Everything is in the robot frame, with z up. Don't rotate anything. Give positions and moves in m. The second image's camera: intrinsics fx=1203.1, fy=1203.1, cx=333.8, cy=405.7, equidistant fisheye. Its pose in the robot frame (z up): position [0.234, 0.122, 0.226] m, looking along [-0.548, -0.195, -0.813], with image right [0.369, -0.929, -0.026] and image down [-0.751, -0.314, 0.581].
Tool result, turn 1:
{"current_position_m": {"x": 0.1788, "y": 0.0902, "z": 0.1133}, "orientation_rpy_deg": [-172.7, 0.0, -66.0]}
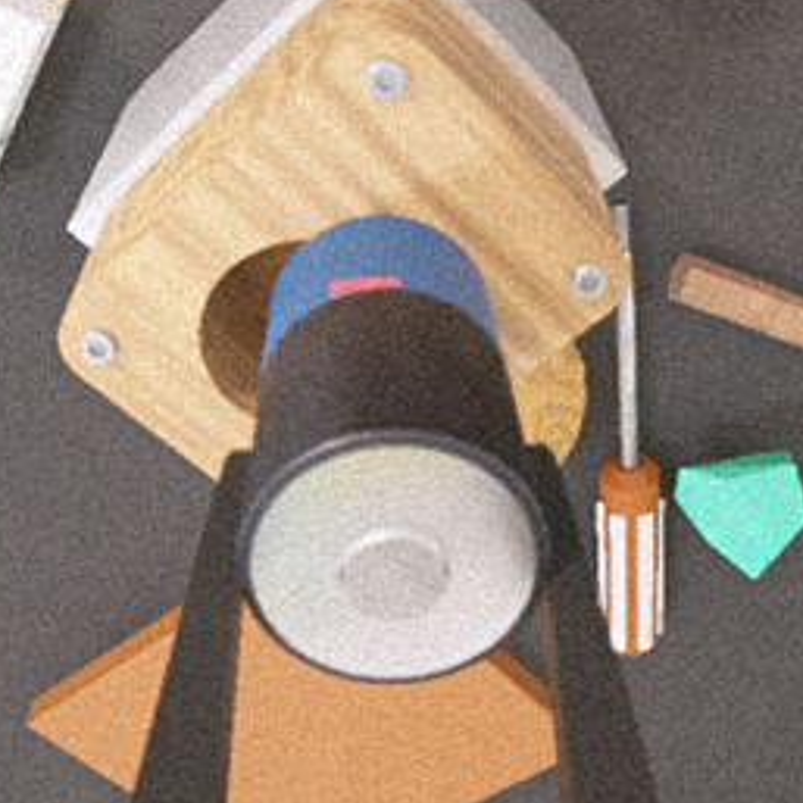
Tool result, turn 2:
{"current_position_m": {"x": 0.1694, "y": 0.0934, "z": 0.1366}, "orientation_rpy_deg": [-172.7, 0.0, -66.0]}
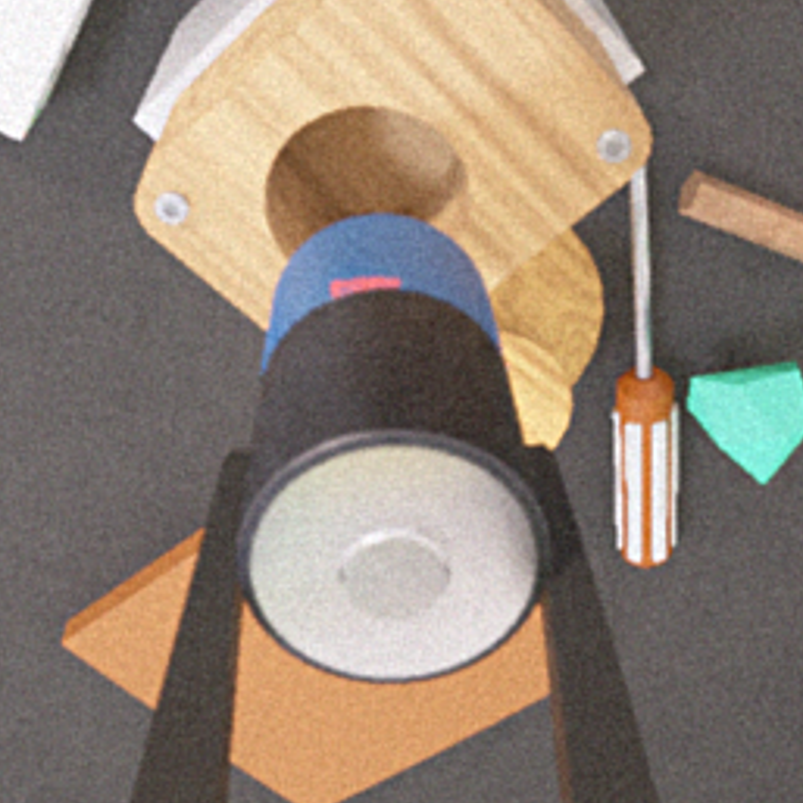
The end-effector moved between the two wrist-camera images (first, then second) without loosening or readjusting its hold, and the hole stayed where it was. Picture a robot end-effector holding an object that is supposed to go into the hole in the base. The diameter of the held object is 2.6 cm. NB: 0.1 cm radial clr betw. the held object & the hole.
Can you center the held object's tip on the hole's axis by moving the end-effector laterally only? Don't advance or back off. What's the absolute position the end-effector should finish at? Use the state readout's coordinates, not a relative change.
{"x": 0.1716, "y": 0.0961, "z": 0.1366}
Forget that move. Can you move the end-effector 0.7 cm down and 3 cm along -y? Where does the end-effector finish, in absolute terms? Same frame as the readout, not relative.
{"x": 0.1694, "y": 0.0634, "z": 0.1296}
